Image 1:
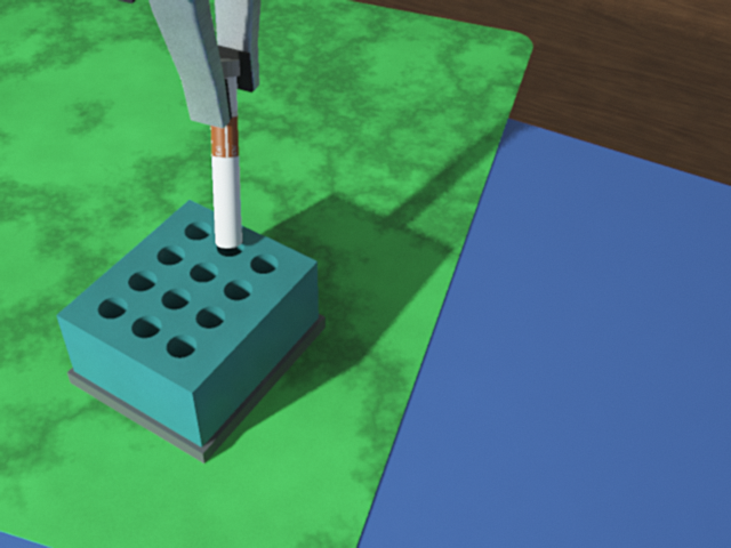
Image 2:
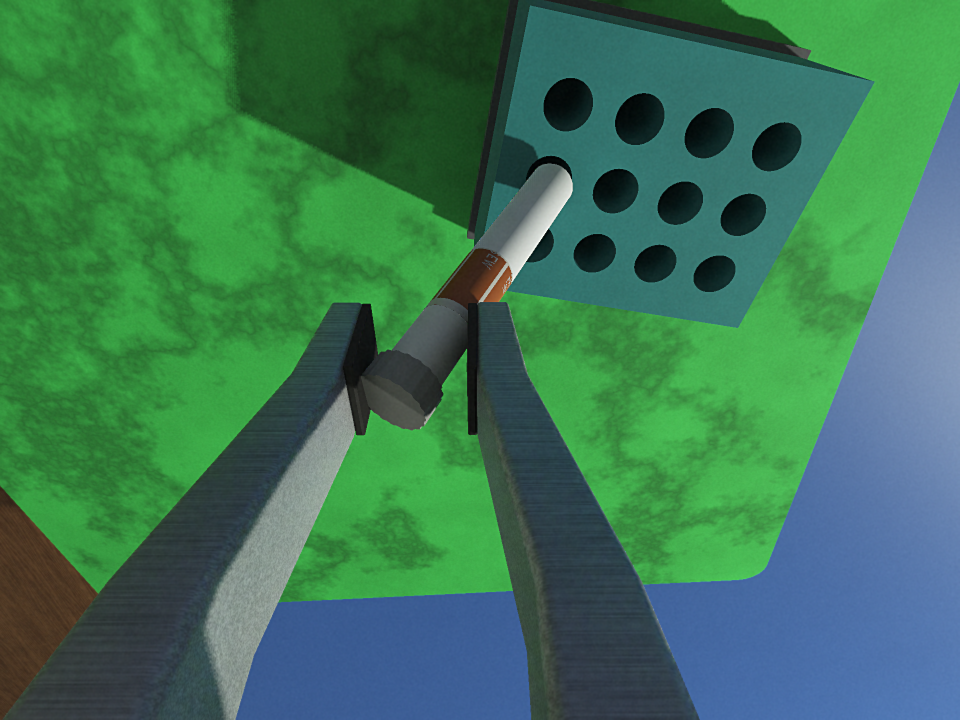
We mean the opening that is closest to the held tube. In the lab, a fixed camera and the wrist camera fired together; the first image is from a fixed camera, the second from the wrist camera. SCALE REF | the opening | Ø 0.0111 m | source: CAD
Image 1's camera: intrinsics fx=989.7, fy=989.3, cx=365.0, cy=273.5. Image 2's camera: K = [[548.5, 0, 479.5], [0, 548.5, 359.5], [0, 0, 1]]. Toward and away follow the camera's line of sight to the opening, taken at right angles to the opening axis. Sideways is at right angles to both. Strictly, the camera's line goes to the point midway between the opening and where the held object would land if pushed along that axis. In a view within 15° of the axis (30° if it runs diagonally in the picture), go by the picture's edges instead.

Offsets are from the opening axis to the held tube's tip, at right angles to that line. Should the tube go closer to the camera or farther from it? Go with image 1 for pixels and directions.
Farther
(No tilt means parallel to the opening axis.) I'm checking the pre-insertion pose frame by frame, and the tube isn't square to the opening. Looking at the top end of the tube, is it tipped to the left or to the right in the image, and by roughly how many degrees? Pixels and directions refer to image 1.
To the right, about 4°
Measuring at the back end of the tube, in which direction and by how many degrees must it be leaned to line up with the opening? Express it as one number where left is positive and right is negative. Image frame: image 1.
+4°
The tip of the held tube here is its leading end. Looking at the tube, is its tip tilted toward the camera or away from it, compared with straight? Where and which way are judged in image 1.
toward
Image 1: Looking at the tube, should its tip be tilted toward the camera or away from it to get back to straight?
away
